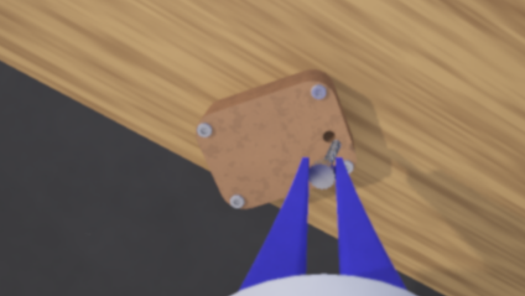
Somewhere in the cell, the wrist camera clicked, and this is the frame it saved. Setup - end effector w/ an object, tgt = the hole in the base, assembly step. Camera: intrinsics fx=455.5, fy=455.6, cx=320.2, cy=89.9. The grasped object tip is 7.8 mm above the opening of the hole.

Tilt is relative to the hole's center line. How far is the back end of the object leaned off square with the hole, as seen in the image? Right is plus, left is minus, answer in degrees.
-13°
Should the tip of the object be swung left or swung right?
It should be swung left.
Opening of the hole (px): (329, 136)
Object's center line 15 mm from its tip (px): (328, 160)
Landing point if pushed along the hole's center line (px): (335, 136)
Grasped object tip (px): (336, 144)
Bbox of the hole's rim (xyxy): [322, 130, 335, 142]
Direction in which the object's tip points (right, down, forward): [0.22, -0.28, 0.93]
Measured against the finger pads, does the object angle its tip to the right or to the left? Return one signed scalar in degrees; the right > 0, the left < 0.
13
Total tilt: 13°
